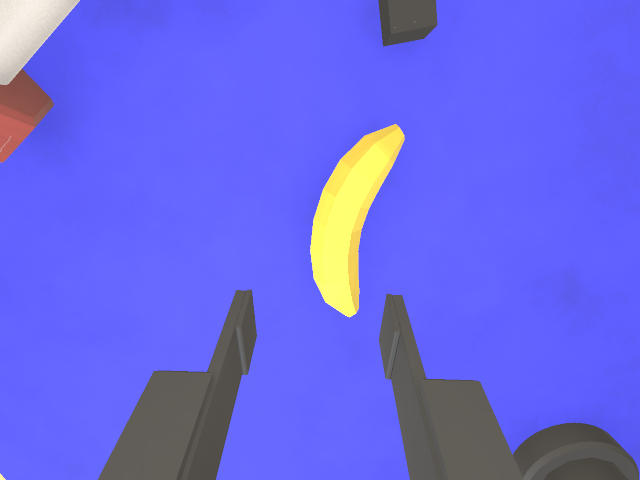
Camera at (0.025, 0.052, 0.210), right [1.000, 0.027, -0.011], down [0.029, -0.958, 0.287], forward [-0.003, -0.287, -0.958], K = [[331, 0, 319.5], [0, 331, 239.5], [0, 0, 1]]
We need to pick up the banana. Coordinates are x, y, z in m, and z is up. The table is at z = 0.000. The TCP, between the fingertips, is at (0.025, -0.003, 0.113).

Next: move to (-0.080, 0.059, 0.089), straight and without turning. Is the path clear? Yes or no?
Yes

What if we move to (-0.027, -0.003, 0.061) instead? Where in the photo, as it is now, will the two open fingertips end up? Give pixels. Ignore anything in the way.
(167, 256) and (255, 259)

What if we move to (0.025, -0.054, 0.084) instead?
(270, 381) and (362, 384)

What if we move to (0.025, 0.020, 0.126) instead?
(242, 261) and (397, 266)

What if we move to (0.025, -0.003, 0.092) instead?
(265, 286) and (373, 290)
